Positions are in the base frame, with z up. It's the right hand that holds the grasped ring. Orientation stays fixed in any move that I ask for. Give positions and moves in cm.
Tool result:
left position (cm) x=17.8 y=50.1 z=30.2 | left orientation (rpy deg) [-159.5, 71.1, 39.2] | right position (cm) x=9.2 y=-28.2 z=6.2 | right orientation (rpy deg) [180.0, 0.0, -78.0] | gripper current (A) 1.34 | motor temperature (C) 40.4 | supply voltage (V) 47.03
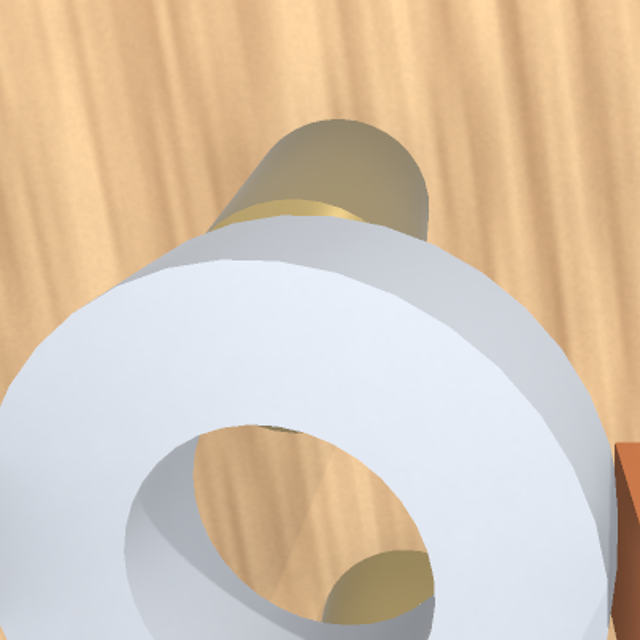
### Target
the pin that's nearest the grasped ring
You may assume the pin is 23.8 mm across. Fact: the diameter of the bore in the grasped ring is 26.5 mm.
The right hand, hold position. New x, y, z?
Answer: x=9.2 y=-28.2 z=6.2
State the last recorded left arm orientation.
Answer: [-159.5, 71.1, 39.2]
